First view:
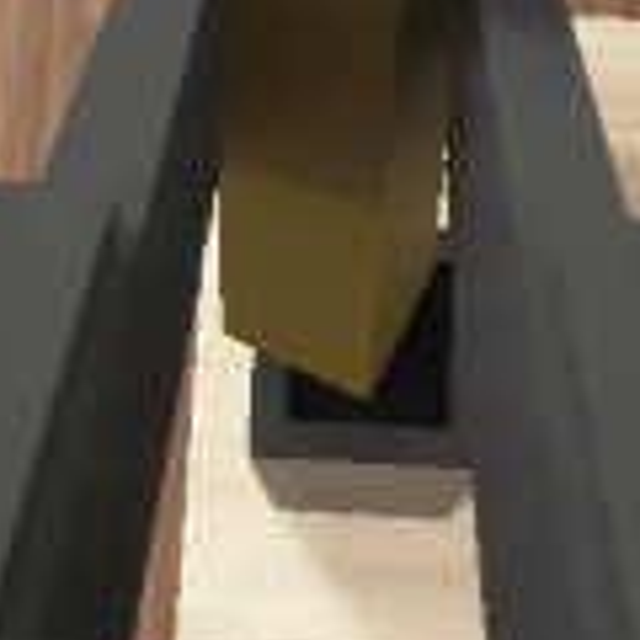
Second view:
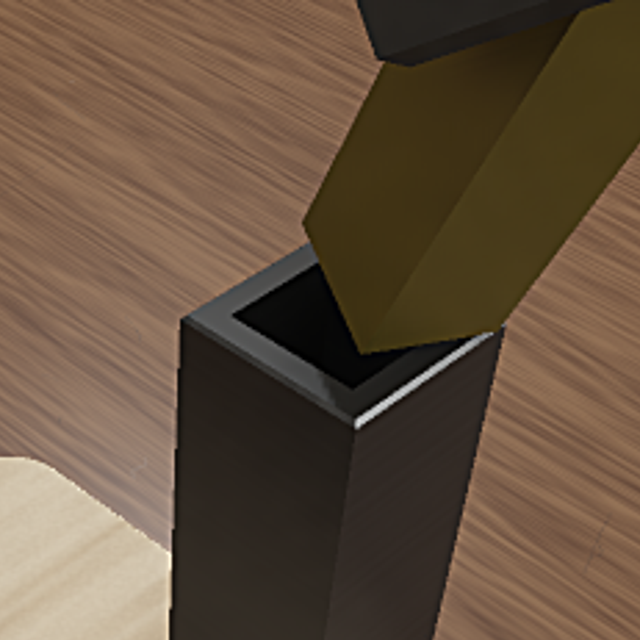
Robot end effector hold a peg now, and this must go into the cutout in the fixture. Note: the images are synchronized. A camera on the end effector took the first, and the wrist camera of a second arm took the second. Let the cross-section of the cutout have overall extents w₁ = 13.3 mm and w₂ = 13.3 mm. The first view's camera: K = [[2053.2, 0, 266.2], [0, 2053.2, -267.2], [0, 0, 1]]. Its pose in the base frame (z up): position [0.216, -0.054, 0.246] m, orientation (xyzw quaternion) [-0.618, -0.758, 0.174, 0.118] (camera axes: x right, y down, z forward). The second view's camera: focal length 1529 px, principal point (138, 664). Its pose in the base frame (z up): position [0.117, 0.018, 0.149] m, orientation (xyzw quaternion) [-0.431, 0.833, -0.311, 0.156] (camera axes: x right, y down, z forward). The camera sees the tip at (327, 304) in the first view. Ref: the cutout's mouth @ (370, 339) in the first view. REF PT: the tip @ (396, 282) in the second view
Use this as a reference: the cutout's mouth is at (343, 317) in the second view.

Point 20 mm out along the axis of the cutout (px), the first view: (373, 301)
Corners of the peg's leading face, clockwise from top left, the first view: (293, 219), (422, 274), (364, 394), (231, 334)
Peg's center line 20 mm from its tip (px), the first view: (334, 167)
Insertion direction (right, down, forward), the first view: [0.04, 0.41, 0.91]
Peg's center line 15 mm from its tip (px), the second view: (477, 154)
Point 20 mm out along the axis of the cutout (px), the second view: (373, 91)
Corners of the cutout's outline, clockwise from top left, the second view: (229, 315), (335, 251), (457, 319), (352, 390)
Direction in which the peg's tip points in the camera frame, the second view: [-0.24, 0.40, 0.88]
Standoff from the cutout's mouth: 0.0028 m
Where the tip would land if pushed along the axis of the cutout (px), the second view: (391, 310)
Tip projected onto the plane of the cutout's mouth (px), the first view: (328, 309)
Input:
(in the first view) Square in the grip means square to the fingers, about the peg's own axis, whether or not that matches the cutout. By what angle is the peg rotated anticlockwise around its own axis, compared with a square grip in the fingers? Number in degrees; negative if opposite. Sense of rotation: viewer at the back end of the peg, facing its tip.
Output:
-22.4
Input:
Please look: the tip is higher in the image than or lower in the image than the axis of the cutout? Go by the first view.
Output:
Higher
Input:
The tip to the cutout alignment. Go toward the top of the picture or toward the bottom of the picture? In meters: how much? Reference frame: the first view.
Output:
0.0024 m down
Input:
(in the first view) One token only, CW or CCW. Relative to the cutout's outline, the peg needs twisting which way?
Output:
CCW
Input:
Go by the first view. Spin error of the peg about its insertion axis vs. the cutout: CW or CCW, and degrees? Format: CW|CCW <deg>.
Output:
CW 22.4
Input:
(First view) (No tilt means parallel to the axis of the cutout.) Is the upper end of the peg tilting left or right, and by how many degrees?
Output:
Right, 2.2 degrees
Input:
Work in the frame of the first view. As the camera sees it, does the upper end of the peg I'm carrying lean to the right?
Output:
Yes
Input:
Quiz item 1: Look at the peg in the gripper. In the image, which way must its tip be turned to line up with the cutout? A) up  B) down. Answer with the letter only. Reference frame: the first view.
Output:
A
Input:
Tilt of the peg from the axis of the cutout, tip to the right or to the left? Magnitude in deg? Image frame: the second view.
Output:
16.4° left
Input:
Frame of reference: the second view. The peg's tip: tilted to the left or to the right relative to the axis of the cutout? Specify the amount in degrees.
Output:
16.4° left
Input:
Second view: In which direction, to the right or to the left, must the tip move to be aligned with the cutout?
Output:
Left
